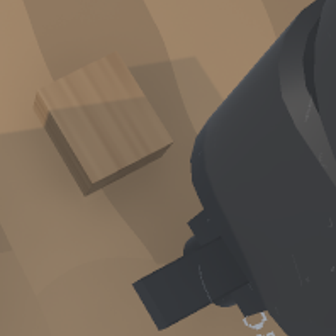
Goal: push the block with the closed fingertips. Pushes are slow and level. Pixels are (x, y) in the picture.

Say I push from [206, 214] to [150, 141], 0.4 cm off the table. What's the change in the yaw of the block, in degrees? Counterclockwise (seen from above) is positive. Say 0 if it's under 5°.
17
